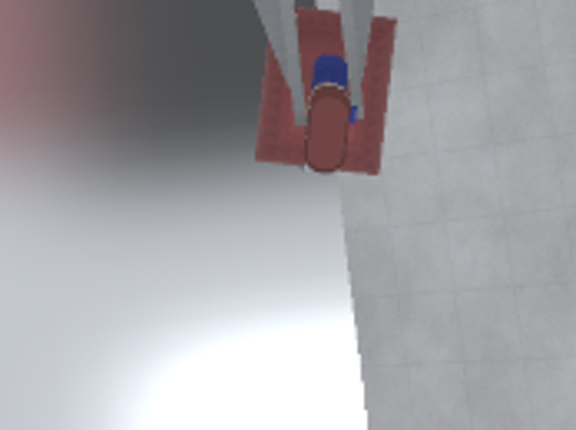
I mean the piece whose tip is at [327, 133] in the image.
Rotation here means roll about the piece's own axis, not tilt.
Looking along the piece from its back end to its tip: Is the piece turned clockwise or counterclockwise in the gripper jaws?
Counterclockwise
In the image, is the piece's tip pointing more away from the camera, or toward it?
Toward
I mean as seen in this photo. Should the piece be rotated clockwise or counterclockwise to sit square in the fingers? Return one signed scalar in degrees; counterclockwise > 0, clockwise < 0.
14
